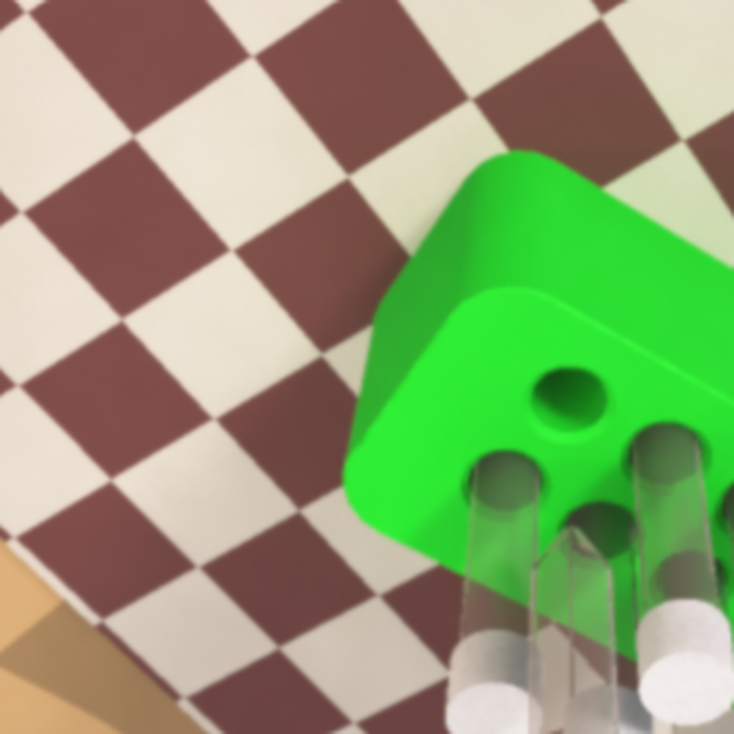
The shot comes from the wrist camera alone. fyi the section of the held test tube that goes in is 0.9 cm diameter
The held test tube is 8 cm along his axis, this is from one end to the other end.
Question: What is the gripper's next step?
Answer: It's lined up and straight, so slide it straight in.
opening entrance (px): (569, 405)
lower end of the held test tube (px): (570, 534)
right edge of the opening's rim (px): (607, 404)
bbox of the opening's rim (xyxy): [530, 372, 607, 437]
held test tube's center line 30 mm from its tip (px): (572, 716)
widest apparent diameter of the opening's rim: 78 px
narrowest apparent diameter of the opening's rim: 65 px
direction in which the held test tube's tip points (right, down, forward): [0.00, -0.54, 0.84]
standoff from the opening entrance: 28.0 mm
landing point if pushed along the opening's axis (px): (569, 403)
